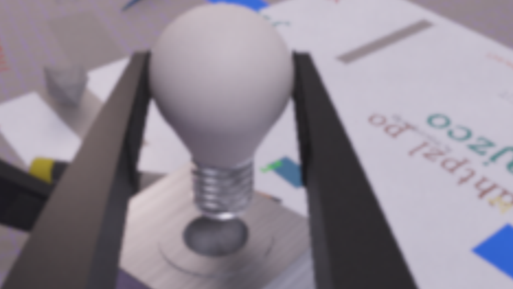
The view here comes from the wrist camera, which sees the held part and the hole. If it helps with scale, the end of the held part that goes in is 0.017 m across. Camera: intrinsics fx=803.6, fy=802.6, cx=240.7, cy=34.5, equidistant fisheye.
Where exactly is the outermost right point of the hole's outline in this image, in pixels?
(249, 231)
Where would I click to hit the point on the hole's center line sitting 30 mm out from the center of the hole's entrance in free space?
(208, 145)
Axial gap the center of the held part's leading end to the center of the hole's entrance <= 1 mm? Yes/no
no
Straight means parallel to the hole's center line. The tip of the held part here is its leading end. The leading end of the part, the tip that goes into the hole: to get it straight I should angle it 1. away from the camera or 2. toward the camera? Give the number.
1
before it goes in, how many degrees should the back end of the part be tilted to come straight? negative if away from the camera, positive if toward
+3°
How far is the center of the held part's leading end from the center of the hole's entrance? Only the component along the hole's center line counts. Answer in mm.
10 mm
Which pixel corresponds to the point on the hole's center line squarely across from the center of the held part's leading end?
(213, 207)
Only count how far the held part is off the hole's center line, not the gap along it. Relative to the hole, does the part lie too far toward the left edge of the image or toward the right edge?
It lies too far toward the right edge.
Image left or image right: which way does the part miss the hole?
Image right
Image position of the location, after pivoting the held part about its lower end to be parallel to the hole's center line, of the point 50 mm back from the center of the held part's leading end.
(212, 36)
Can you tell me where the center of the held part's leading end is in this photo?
(223, 201)
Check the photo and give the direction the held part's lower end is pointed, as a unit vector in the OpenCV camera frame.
[0.00, 0.90, 0.43]
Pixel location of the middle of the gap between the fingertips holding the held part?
(221, 68)
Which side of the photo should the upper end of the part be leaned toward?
The left.
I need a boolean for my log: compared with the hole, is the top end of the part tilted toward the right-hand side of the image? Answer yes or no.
yes
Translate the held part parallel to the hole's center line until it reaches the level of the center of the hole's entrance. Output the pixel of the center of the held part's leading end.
(224, 227)
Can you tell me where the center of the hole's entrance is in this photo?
(215, 234)
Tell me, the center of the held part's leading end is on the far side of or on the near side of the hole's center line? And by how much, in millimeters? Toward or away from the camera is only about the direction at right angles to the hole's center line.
far side, 2 mm
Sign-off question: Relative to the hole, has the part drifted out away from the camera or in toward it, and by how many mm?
Out away from the camera, 2 mm
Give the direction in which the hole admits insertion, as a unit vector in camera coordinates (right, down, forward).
[0.04, 0.88, 0.47]
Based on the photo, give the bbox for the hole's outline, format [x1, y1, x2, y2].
[182, 212, 249, 257]
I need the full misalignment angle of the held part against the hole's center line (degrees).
3°
